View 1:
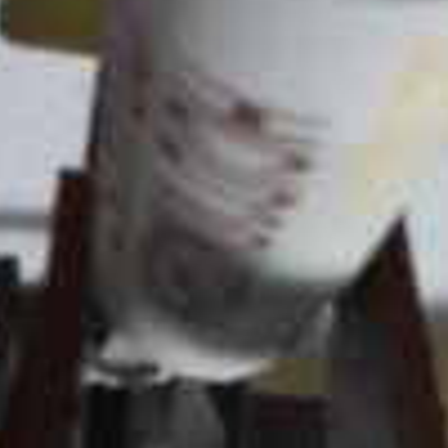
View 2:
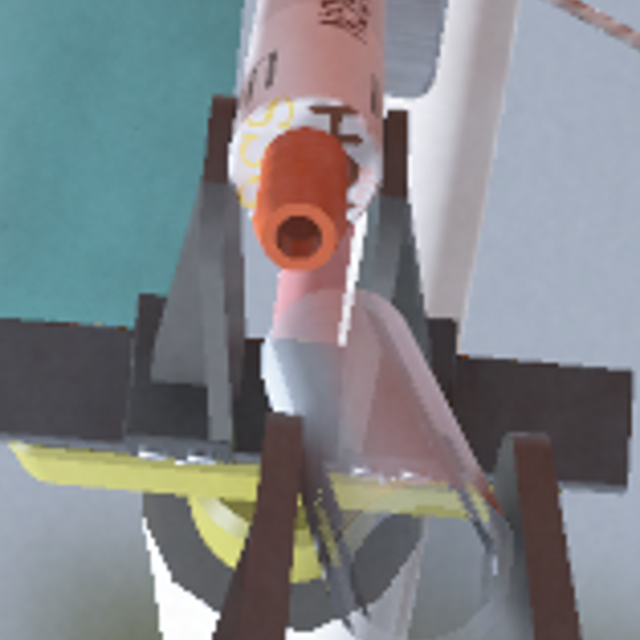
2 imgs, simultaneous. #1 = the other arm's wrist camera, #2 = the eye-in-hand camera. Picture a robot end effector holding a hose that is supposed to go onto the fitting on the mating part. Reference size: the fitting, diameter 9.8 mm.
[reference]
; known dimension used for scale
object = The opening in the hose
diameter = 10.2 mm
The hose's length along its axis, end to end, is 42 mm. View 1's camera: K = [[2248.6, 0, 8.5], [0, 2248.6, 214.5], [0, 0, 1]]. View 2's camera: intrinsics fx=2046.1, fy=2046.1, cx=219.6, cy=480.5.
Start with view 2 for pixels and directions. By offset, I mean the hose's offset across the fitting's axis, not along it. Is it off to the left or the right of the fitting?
right

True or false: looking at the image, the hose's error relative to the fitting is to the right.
True

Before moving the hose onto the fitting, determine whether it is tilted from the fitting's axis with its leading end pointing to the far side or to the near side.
Far side

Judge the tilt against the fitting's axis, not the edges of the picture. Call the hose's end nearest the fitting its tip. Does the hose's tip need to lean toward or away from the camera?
It needs to lean toward the camera.

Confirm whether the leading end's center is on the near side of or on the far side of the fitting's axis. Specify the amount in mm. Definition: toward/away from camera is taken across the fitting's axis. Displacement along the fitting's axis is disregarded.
Near side, 3.6 mm

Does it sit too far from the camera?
No.
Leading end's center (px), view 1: [134, 313]
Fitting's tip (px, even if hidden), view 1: [198, 300]
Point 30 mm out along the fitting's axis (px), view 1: [181, 350]
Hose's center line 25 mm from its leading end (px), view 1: [93, 317]
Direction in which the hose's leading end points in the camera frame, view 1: [0.12, -0.06, -0.99]
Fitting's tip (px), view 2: [298, 237]
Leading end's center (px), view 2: [337, 358]
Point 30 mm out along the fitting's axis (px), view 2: [285, 372]
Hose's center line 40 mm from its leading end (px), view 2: [419, 561]
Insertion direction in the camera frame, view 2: [0.07, -0.50, 0.86]
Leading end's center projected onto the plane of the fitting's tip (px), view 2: [345, 208]
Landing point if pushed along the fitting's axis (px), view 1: [145, 251]

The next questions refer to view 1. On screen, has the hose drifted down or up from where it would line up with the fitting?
Up

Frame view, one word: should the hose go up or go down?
down

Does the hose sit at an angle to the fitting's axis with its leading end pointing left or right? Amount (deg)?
Right, 8.4°
